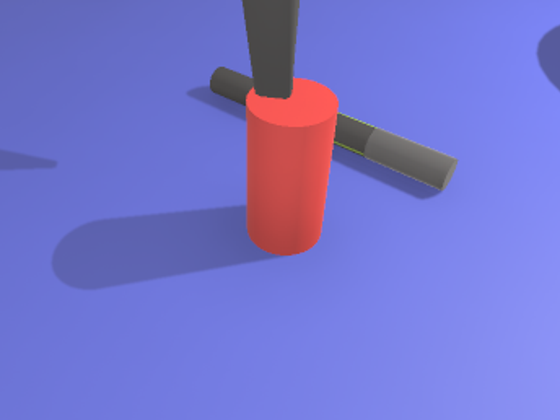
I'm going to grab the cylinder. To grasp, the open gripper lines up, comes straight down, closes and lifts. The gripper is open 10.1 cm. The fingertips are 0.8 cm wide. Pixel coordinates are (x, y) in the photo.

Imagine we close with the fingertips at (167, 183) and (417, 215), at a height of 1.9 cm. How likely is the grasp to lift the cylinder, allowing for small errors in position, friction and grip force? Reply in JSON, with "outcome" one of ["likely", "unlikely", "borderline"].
{"outcome": "likely"}
